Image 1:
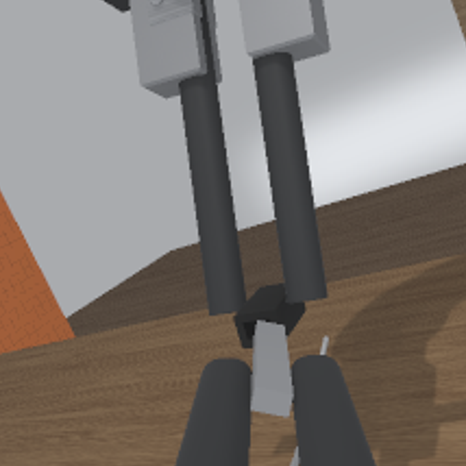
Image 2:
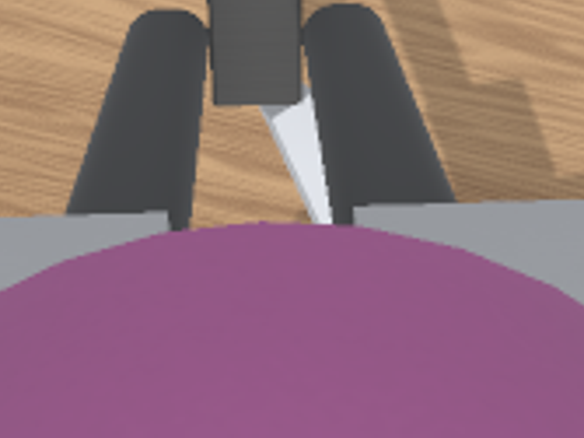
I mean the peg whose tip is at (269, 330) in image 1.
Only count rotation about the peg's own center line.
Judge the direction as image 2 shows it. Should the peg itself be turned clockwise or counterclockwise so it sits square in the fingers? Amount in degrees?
Clockwise, 13°

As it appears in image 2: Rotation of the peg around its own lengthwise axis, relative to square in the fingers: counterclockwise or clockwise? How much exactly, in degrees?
Counterclockwise, 13°

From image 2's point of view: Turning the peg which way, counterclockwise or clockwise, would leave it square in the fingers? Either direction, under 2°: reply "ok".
Clockwise
